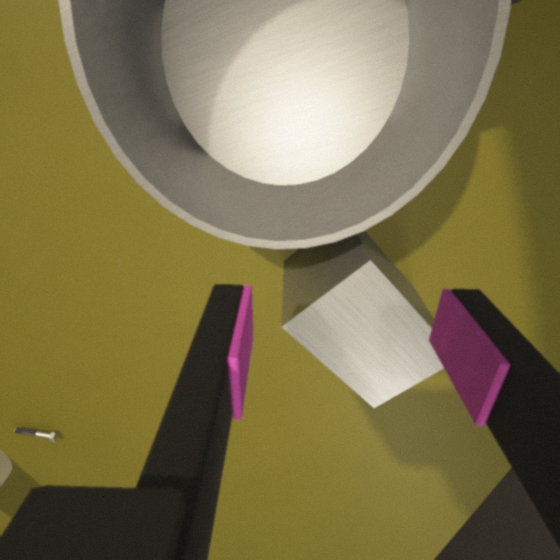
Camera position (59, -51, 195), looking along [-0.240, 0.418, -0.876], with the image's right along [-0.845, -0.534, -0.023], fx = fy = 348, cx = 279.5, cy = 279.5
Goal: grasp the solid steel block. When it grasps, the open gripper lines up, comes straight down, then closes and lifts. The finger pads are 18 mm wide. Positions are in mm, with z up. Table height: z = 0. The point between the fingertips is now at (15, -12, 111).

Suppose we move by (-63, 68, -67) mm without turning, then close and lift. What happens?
It slips out as the fingers close.

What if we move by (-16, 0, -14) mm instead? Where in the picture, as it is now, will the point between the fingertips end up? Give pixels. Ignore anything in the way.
(376, 311)

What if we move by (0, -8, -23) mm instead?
(349, 256)
